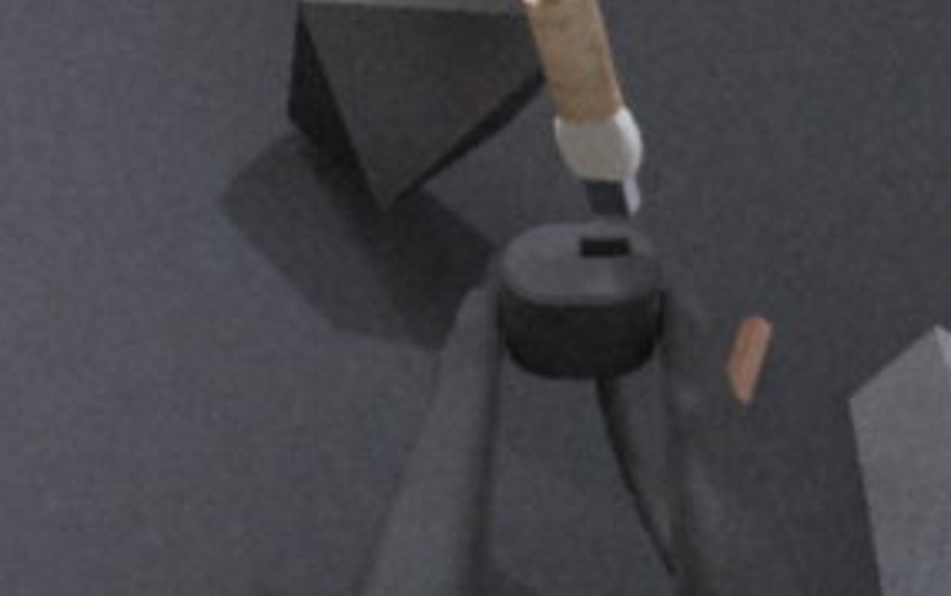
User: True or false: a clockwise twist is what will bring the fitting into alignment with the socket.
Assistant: False
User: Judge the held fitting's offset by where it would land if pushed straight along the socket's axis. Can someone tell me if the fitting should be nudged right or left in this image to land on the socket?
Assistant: It should be nudged left.
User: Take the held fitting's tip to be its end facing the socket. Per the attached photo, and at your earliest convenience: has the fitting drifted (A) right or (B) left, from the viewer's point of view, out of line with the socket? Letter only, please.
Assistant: A
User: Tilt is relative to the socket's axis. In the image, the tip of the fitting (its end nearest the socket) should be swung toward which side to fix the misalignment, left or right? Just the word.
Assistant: left
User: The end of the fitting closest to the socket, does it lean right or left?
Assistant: It leans right.
